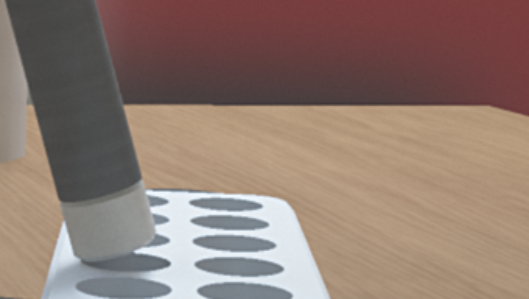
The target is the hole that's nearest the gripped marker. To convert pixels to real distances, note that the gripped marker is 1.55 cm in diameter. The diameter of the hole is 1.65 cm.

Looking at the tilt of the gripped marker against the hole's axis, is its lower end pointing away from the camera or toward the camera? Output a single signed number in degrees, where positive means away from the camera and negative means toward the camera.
2
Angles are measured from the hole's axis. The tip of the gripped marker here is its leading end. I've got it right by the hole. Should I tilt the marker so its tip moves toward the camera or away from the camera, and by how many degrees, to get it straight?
Tip toward the camera, 2°
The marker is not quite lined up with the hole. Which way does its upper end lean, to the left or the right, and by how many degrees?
To the left, 17°
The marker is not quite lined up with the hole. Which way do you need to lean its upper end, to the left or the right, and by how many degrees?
To the right, 17°
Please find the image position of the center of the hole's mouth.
(126, 261)
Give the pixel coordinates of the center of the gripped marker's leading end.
(116, 248)
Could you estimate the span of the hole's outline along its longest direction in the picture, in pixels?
90
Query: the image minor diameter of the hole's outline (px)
20
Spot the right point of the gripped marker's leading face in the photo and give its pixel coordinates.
(152, 238)
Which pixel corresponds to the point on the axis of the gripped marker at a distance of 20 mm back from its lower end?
(87, 141)
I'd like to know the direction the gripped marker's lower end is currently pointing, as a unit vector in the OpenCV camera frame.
[0.25, 0.96, 0.10]
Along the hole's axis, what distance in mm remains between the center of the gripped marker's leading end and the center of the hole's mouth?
3 mm
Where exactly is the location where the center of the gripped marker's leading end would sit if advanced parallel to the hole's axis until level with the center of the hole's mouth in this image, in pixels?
(115, 264)
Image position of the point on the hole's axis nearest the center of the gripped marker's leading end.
(126, 245)
